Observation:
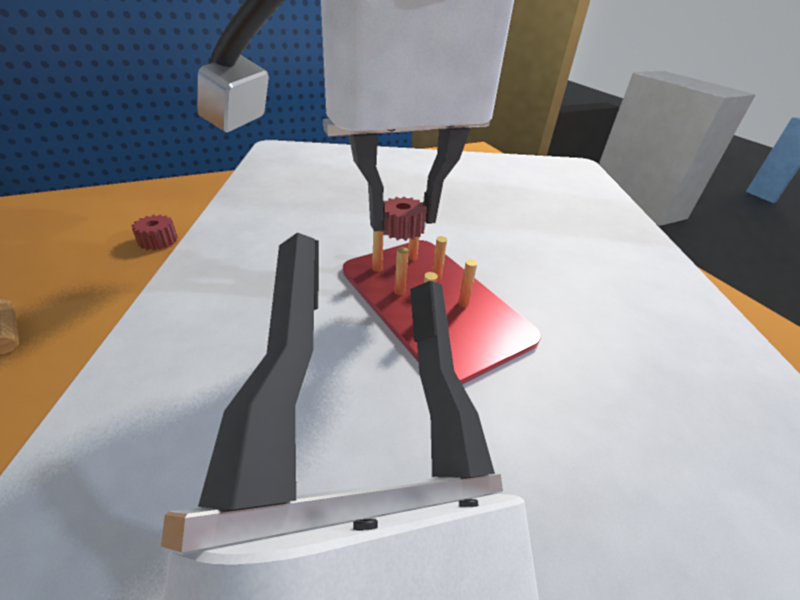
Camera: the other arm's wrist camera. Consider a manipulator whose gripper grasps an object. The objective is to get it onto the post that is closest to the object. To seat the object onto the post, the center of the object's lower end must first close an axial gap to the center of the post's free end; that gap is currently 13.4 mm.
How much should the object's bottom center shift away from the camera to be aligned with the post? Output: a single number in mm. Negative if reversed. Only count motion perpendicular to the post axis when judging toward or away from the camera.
-4.4
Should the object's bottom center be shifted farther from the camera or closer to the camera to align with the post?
closer
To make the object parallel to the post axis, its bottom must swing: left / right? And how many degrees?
2° left
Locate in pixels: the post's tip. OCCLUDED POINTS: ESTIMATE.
(402, 250)
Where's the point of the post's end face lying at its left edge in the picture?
(397, 249)
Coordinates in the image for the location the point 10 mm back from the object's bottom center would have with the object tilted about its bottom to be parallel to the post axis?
(403, 215)
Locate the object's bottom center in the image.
(402, 229)
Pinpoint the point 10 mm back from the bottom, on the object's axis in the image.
(402, 215)
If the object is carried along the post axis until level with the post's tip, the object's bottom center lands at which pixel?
(401, 246)
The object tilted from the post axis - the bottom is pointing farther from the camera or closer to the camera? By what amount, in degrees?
1° closer
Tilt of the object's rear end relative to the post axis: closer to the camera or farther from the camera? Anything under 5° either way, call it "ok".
ok
